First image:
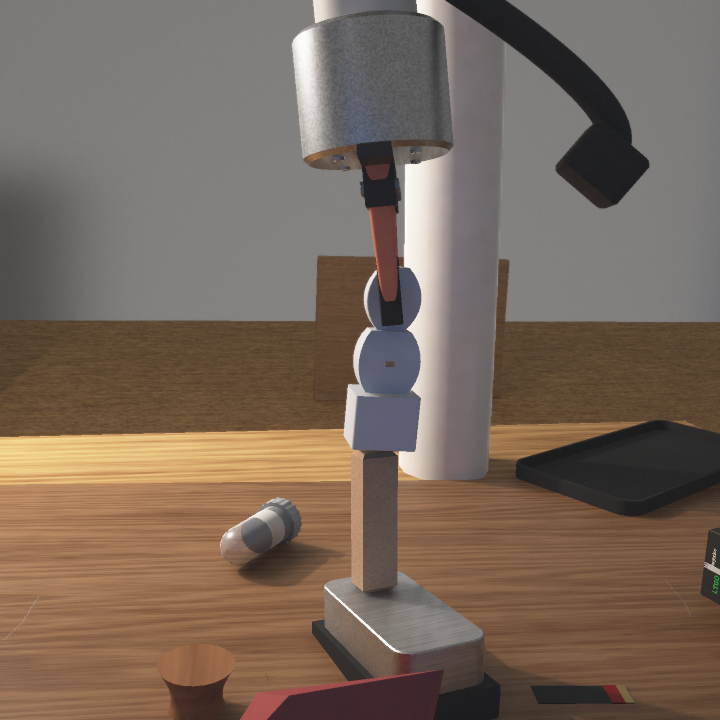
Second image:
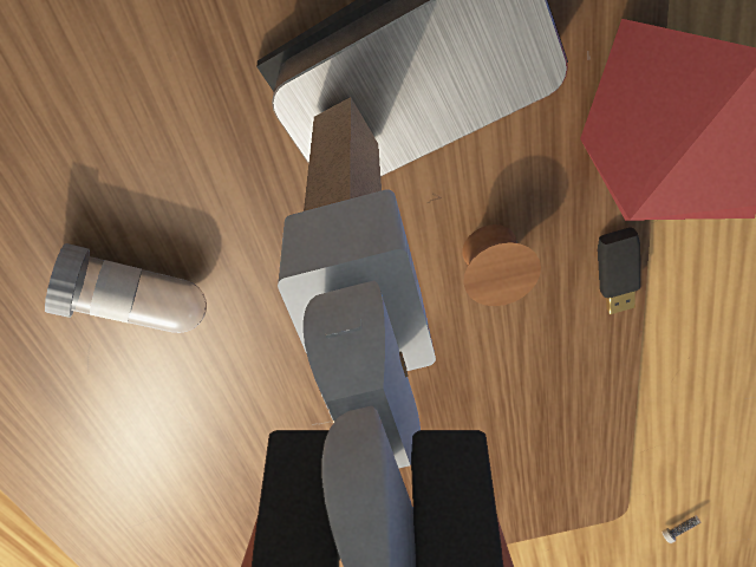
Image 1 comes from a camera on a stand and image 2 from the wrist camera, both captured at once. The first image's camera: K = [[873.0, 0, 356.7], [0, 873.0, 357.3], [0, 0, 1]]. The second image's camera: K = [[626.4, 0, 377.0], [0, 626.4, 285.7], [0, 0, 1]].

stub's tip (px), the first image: (374, 450)
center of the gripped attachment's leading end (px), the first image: (378, 443)
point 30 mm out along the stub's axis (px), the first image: (374, 387)
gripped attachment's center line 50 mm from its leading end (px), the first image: (388, 337)
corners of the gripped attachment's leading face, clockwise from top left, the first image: (342, 435), (403, 437), (416, 452), (351, 449)
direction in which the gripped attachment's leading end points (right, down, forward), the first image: [-0.09, 0.98, 0.17]
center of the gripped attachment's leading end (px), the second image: (355, 257)
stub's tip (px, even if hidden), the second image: (344, 255)
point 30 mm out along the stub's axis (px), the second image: (343, 346)
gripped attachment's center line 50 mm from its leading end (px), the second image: (368, 419)
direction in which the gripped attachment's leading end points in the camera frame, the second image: [-0.07, -0.57, 0.82]
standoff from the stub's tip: 3.9 mm
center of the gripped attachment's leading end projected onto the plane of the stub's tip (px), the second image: (355, 247)
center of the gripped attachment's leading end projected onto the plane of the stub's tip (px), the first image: (378, 451)
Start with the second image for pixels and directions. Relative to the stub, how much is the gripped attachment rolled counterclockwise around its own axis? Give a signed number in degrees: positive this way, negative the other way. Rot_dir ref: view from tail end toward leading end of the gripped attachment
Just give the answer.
-14.0
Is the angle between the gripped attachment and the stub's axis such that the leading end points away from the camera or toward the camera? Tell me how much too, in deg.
away, 5.4 degrees
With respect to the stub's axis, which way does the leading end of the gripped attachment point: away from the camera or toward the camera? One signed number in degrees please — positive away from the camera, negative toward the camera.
5.4
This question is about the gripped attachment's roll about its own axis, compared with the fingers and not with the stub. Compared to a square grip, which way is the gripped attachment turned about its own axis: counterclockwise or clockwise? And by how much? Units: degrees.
counterclockwise, 14.4 degrees
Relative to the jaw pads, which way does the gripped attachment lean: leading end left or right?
left
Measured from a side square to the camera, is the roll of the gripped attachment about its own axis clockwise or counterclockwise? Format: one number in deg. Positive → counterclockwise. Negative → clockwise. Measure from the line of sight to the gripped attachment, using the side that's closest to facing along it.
11.6
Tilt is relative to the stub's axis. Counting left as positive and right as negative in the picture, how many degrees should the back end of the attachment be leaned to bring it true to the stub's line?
2.2°
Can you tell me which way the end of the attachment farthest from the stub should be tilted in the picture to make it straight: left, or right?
Left
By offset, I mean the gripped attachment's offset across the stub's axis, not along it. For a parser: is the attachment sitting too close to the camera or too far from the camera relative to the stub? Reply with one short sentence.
It is too close to the camera.
